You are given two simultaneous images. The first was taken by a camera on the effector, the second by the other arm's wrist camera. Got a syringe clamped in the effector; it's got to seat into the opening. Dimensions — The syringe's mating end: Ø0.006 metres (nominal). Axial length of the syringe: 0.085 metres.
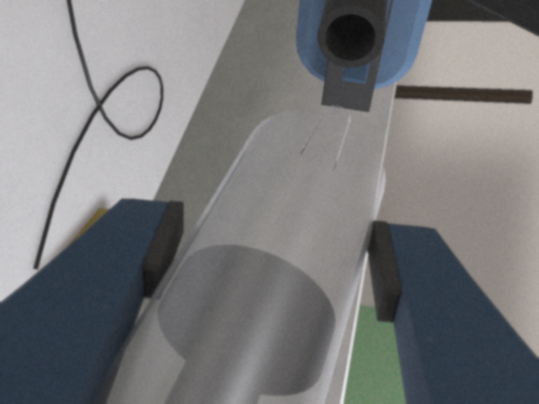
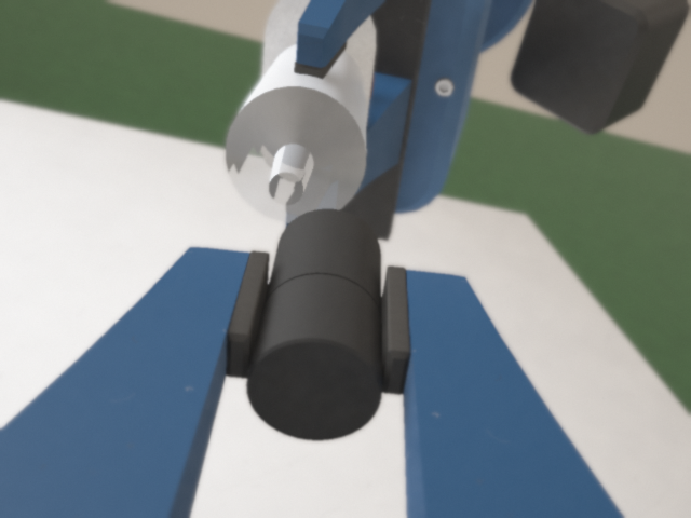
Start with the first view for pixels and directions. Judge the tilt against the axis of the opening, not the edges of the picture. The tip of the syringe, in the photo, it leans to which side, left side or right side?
right
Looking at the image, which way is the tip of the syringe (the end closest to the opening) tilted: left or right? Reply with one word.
right
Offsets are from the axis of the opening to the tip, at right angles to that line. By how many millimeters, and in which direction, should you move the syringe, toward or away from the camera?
7 mm toward the camera
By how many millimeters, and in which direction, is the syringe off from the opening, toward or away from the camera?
7 mm away from the camera
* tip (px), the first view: (336, 117)
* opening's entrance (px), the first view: (350, 38)
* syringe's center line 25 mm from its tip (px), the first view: (295, 212)
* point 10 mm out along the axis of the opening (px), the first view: (345, 65)
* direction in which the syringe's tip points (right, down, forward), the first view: [0.32, -0.64, 0.70]
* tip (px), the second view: (286, 188)
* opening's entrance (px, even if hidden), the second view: (329, 255)
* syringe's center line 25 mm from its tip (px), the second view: (300, 141)
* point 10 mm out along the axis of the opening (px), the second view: (333, 214)
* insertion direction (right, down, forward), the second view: [-0.04, 0.52, -0.85]
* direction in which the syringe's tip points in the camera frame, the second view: [-0.02, 0.40, -0.92]
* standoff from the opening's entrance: 16 mm
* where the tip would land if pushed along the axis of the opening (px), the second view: (271, 248)
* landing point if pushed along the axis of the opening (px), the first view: (344, 70)
